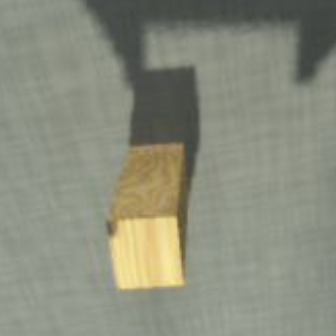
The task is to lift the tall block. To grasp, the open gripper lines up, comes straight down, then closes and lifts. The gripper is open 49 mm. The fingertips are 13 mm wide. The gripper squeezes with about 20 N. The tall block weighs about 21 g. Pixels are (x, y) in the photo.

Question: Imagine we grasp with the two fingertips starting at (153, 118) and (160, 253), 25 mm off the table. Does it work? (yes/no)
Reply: yes
